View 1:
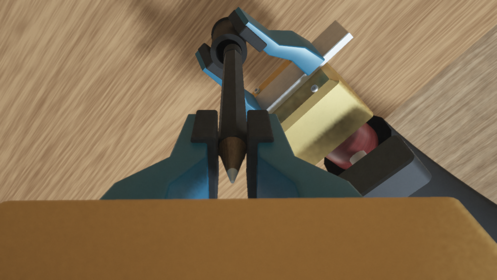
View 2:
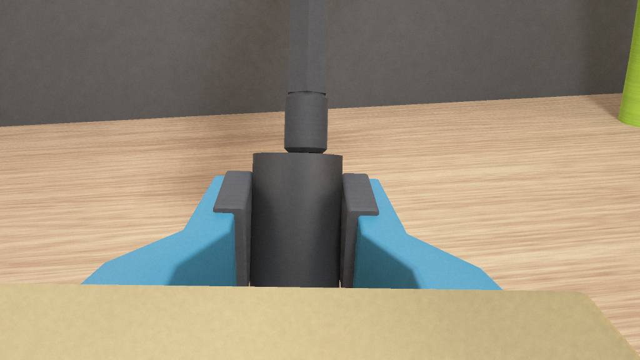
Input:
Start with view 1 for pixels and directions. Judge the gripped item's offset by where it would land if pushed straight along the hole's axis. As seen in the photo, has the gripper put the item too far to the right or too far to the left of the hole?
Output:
It has put it too far to the right.
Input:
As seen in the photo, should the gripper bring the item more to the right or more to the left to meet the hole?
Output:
It should bring it more to the left.
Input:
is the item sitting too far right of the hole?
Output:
yes
